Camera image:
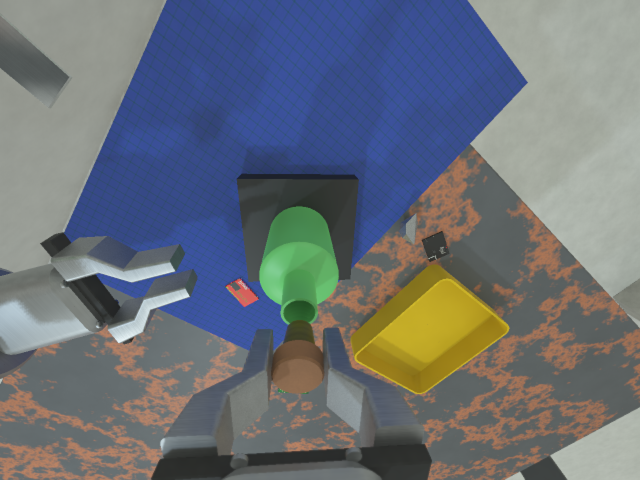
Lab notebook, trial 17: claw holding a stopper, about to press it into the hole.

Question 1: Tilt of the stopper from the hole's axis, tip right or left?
Right

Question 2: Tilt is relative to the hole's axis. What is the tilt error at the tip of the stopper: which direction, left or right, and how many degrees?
Right, 2°

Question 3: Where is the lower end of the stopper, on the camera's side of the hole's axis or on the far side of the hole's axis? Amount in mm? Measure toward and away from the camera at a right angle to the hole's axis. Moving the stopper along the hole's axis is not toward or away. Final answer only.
Far side, 6 mm

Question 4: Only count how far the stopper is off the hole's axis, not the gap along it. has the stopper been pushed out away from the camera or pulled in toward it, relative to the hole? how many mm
pushed out away from the camera, 6 mm

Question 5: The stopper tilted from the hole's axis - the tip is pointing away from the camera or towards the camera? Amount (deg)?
Away, 2 degrees

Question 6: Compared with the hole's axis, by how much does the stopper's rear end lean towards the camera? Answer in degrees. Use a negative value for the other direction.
+2
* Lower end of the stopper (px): (299, 330)
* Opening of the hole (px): (299, 313)
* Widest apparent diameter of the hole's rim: 32 px
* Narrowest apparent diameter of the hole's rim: 25 px
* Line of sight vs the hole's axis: 41 degrees
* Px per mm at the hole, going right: 1.7
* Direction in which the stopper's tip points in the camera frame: [-0.04, -0.41, 0.91]
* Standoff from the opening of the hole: 8 mm
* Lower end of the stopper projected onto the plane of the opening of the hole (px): (299, 320)
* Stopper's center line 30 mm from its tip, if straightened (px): (299, 375)
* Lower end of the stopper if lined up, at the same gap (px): (299, 322)
